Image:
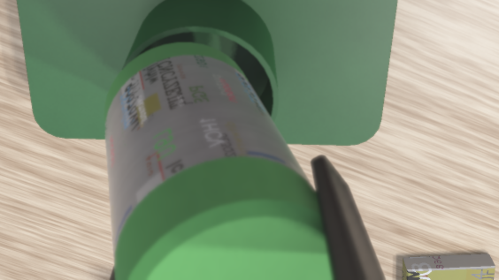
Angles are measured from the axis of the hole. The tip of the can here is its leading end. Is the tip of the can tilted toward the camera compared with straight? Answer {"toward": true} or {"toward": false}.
{"toward": false}
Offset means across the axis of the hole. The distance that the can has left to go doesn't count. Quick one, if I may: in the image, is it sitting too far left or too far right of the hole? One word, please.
left
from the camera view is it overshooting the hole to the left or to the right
to the left
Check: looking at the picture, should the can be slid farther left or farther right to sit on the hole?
Farther right
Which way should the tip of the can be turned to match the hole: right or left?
Right
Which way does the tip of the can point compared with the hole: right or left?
Left
